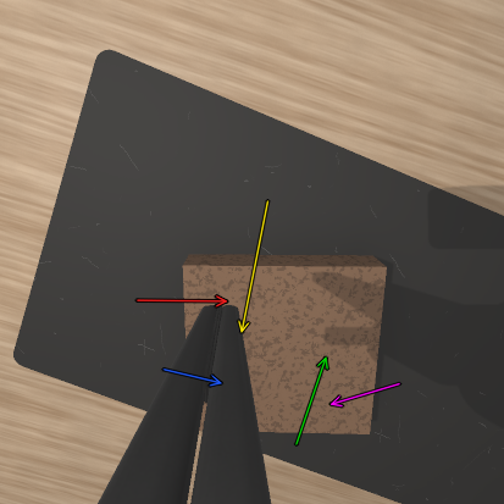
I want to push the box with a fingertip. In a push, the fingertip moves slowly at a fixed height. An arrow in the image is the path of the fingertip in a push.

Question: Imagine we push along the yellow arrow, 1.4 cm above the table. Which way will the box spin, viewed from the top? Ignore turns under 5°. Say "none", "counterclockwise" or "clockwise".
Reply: counterclockwise
